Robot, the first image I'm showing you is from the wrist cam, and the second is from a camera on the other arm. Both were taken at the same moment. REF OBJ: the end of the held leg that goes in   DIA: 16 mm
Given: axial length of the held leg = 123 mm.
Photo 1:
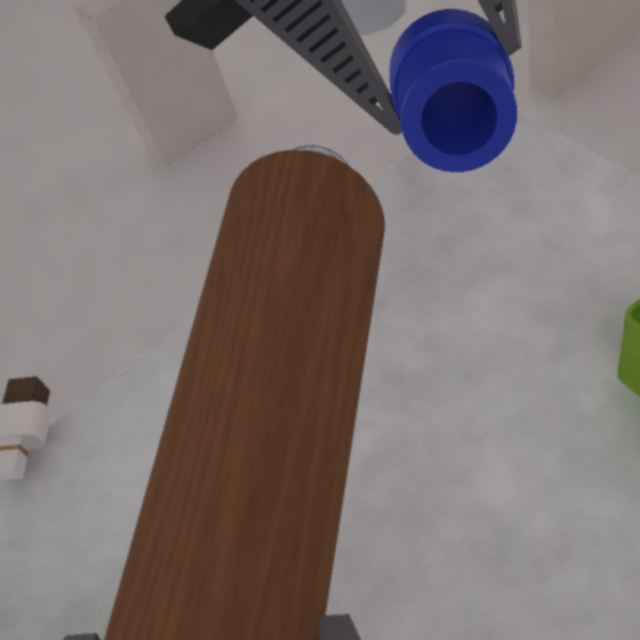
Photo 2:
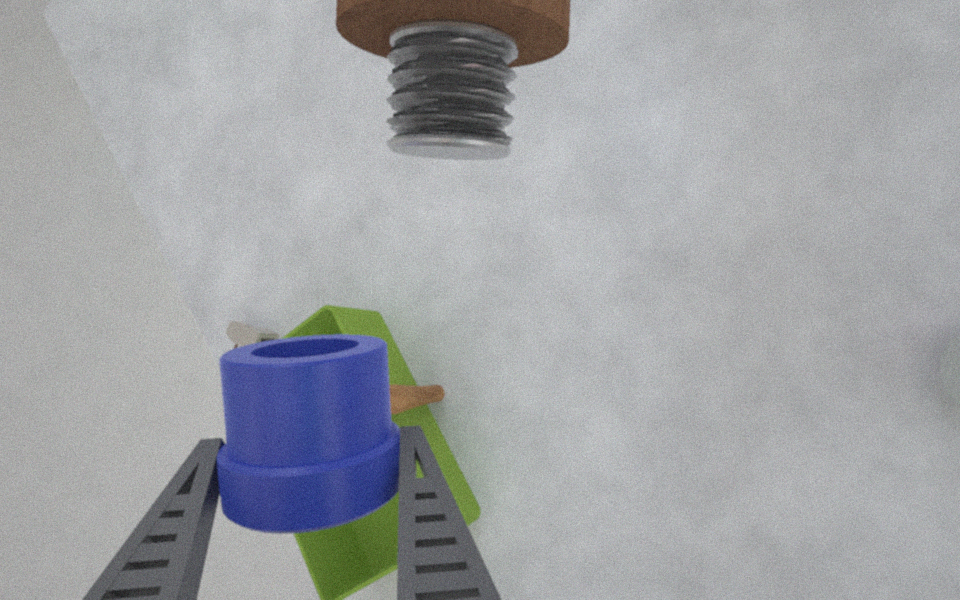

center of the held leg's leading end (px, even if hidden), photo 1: [315, 181]
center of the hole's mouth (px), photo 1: [459, 119]
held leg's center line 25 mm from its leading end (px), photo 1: [298, 260]
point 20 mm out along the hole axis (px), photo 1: [469, 167]
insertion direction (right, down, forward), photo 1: [-0.10, -0.73, 0.67]
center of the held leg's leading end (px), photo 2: [449, 153]
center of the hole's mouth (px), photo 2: [306, 347]
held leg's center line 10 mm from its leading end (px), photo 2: [452, 69]
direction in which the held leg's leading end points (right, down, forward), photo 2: [-0.05, 0.99, 0.14]
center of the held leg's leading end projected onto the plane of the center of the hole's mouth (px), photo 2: [458, 363]
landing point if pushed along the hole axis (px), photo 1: [318, 115]
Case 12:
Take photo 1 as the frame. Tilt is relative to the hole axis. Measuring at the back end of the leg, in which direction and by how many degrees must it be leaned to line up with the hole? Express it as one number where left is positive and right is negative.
-5.5°
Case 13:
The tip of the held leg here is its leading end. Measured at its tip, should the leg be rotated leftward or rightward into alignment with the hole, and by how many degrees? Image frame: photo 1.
Leftward, 5.5°
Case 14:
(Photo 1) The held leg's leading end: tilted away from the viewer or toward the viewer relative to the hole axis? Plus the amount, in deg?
0.1 degrees toward
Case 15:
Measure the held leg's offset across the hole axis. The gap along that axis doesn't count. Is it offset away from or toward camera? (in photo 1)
Toward
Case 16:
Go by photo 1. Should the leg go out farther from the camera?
Yes
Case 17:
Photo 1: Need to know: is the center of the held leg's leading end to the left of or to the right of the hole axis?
left
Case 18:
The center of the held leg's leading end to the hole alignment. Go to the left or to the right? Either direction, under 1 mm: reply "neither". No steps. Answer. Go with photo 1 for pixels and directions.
right
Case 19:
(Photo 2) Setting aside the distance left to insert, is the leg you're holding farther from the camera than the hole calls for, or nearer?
Nearer
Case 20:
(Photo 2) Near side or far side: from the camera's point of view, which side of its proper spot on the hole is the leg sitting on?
Near side
